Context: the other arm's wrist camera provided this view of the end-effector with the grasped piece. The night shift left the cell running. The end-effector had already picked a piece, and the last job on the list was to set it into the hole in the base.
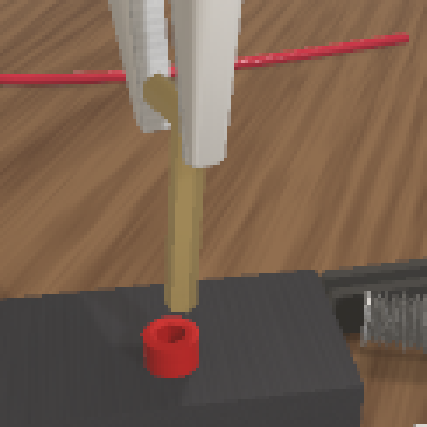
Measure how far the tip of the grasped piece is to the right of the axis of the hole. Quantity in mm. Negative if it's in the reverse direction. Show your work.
Bottom at (180, 304), hole at (170, 333)
Gap along the axis ≈ 5.5 mm
Pushed straight in, it lands at (181, 325)
Its miss has a component of 11.5 px to the right
Scale that way ≈ 4.63 px/mm
Offset = 11.5 / 4.63 = 2.5 mm
Answer: 2.5
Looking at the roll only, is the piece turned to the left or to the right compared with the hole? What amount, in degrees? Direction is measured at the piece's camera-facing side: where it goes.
Can't tell exactly from this view: somewhere between 14 deg left and 27 deg right. I'd look again from closer, or from another side.
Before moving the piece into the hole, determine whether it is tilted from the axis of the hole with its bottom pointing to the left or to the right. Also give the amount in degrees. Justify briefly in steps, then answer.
Bottom at (180, 304)
30 mm back along its center line: (186, 179)
If it were straight, that would be at (174, 180)
The difference has a component of 12.7 px to the right
At about 5.13 px/mm, that's 12.7 / 5.13 = 2.5 mm
Its tail end leans asin(2.5 / 30) = 5° that way, so its bottom points to the left
Answer: Left, 5 deg
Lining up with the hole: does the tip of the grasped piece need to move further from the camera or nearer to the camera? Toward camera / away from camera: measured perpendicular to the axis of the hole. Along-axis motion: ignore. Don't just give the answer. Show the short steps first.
Bottom at (180, 304), hole at (170, 333)
Gap along the axis ≈ 5.5 mm
Pushed straight in, it lands at (181, 325)
Its miss has a component of 7.3 px further from the camera
Scale that way ≈ 2.81 px/mm
Offset = 7.3 / 2.81 = 2.6 mm
Answer: Nearer
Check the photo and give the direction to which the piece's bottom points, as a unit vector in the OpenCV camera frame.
[-0.07, 0.82, 0.56]
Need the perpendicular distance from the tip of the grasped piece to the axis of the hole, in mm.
3.6 mm
